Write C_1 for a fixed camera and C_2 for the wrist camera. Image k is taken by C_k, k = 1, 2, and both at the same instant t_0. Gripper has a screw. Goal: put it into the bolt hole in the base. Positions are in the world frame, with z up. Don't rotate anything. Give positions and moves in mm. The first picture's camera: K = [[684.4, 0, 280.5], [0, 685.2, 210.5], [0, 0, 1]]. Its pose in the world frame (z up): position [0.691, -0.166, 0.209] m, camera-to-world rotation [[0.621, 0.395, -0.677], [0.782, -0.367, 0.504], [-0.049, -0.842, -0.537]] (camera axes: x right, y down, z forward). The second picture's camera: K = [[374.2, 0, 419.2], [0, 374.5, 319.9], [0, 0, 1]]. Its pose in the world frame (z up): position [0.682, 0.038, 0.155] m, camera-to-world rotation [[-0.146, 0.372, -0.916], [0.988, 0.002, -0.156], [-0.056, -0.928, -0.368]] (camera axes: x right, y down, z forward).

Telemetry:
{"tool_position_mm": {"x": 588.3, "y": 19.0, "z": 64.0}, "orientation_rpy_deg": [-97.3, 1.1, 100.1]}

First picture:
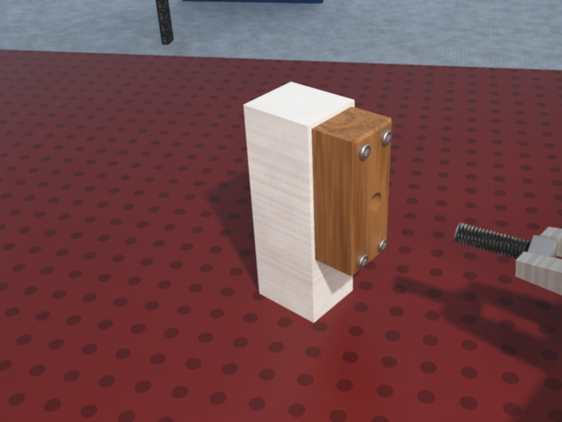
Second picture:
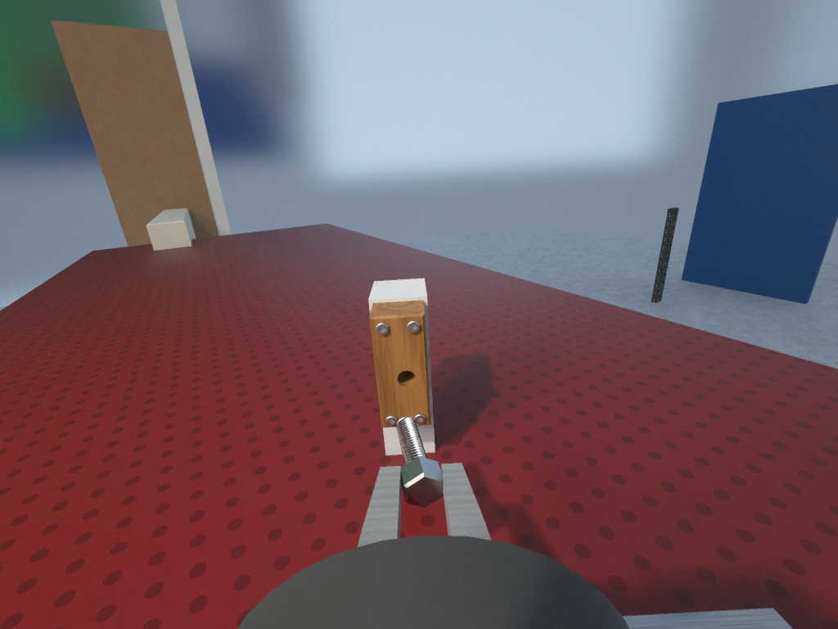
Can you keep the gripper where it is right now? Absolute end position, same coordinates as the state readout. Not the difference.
{"x": 588.3, "y": 19.0, "z": 64.0}
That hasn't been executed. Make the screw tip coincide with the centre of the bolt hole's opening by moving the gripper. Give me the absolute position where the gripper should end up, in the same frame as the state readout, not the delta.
{"x": 552.3, "y": 12.7, "z": 63.0}
